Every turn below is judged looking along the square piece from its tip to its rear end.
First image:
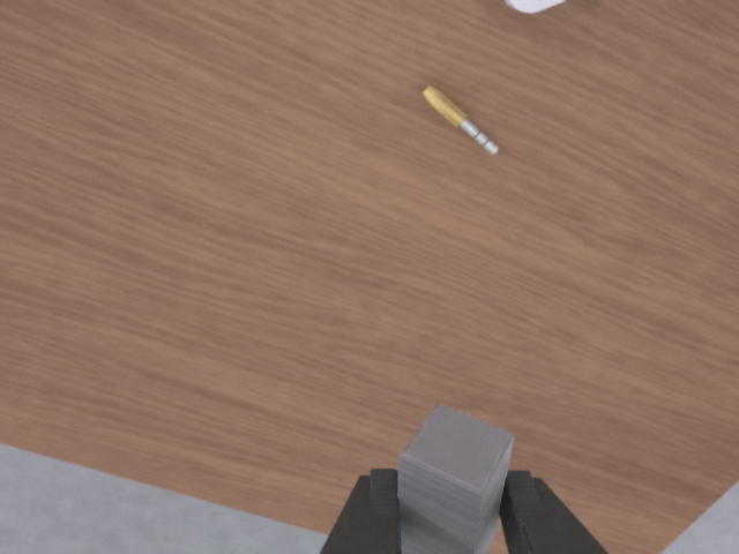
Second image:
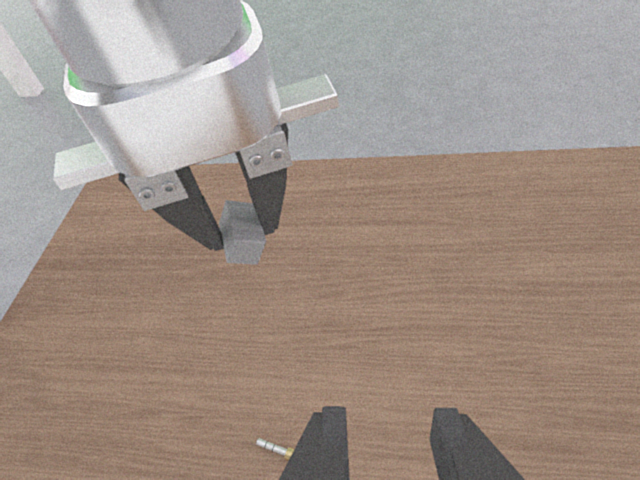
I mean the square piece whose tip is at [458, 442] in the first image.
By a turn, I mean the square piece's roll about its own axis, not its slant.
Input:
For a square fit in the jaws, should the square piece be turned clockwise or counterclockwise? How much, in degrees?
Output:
31° counterclockwise
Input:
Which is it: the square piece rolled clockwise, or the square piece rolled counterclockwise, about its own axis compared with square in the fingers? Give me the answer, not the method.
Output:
clockwise
